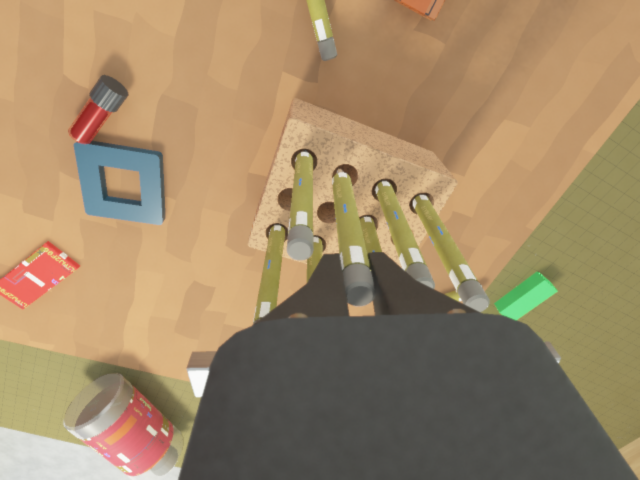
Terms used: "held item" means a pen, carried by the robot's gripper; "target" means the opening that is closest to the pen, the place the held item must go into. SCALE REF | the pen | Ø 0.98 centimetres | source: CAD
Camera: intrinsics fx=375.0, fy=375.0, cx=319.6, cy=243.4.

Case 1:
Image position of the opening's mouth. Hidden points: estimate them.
(345, 176)
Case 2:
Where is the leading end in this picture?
(339, 168)
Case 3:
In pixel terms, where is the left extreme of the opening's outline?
(332, 178)
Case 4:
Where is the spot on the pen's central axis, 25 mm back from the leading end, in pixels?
(342, 185)
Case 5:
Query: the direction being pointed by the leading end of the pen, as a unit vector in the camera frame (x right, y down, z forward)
[-0.01, -0.51, 0.86]
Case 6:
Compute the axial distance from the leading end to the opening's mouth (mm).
4.6
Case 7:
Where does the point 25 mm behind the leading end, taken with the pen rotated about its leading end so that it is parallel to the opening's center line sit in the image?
(342, 186)
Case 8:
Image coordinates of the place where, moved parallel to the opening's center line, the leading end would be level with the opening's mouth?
(338, 165)
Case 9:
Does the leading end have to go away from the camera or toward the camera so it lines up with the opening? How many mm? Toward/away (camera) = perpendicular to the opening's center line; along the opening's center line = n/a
7.2 mm away
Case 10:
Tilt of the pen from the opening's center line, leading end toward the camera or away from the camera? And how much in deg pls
2 deg away
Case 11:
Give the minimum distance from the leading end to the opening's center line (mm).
7.6
